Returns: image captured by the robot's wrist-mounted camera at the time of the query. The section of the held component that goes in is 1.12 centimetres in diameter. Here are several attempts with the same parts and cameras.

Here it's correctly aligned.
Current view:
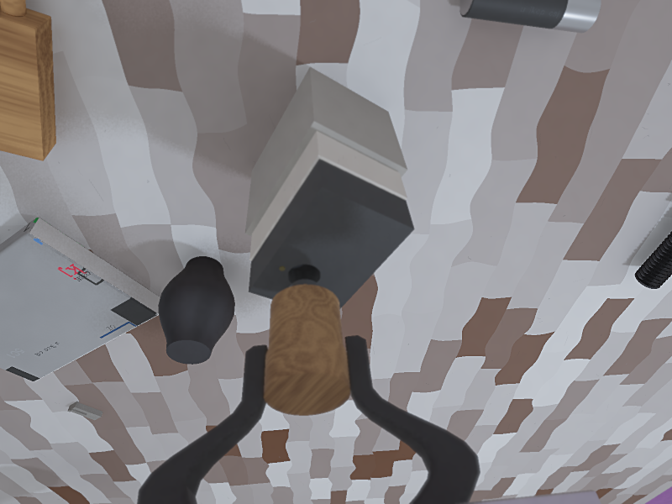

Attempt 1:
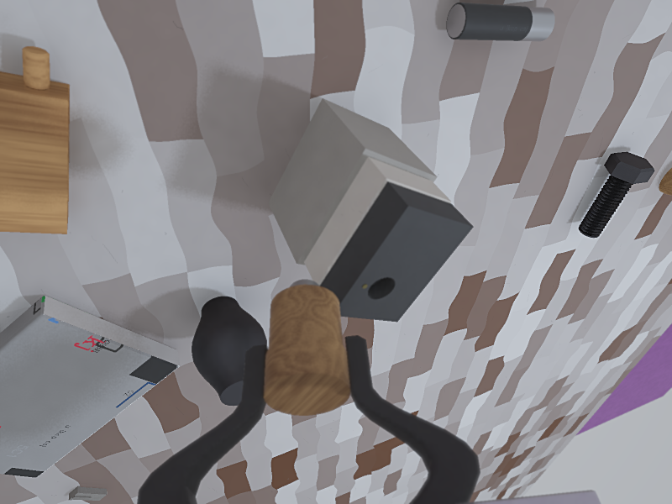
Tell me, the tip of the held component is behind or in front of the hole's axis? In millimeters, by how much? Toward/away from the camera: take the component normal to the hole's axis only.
24 mm in front
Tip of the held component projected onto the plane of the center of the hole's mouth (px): [303, 286]
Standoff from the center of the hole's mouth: 2 mm

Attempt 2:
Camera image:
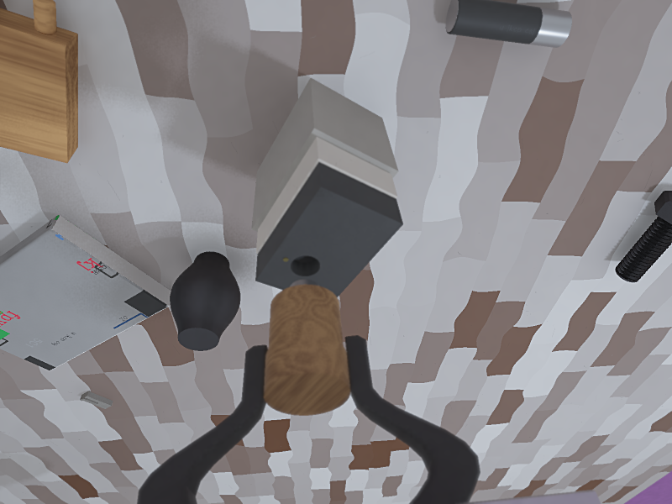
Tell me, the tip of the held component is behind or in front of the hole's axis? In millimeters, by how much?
11 mm in front
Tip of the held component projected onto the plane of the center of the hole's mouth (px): [303, 246]
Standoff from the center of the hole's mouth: 22 mm

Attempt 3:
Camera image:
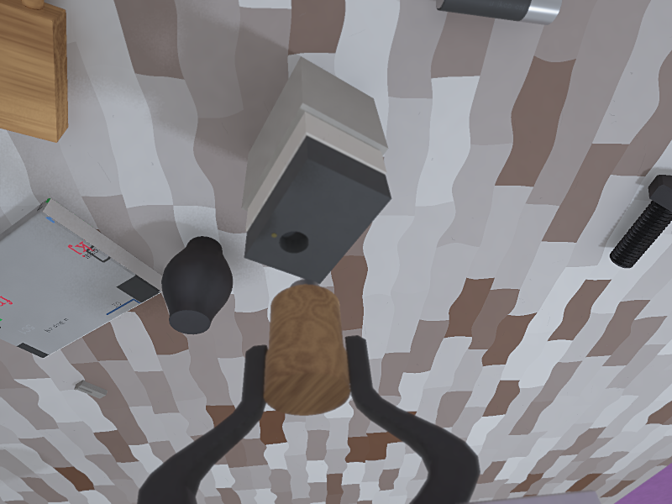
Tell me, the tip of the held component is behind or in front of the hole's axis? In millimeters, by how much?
4 mm in front
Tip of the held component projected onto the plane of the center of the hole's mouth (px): [303, 235]
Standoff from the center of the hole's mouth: 28 mm

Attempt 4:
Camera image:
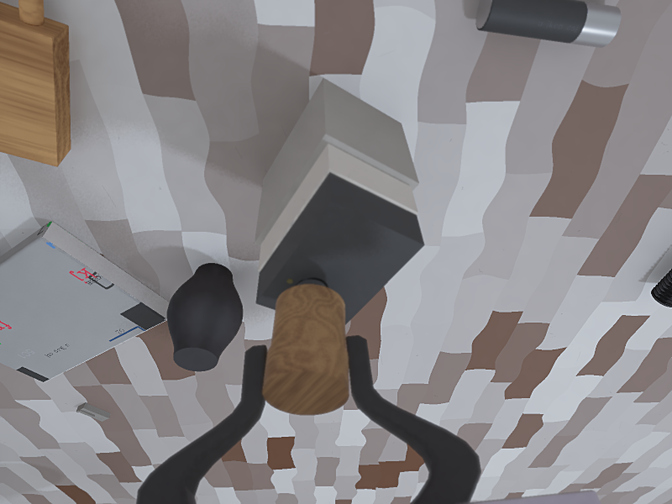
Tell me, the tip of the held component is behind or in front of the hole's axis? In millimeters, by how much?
2 mm in front
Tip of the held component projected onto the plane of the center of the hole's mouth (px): [311, 285]
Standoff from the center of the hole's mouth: 2 mm

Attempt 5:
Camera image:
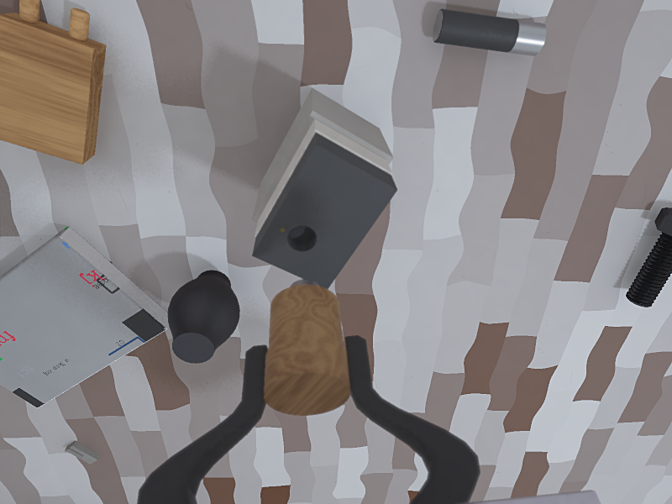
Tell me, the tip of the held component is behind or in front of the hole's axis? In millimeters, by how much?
3 mm behind
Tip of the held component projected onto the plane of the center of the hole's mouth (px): [305, 245]
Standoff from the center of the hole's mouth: 30 mm

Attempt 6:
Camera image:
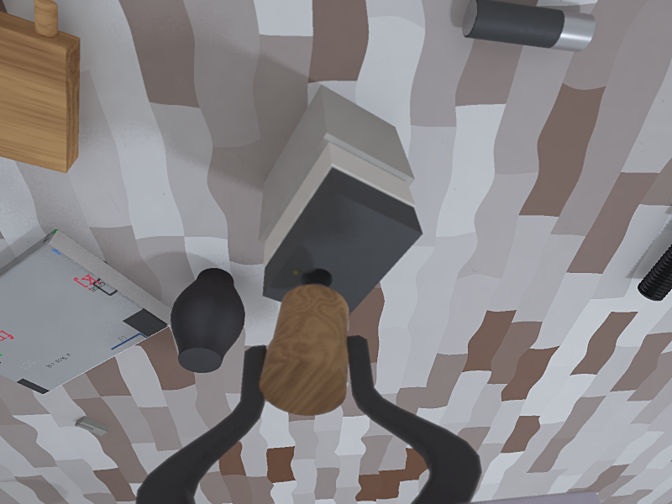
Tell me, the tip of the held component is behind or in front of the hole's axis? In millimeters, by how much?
2 mm in front
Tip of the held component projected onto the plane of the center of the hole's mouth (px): [316, 275]
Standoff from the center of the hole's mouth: 10 mm
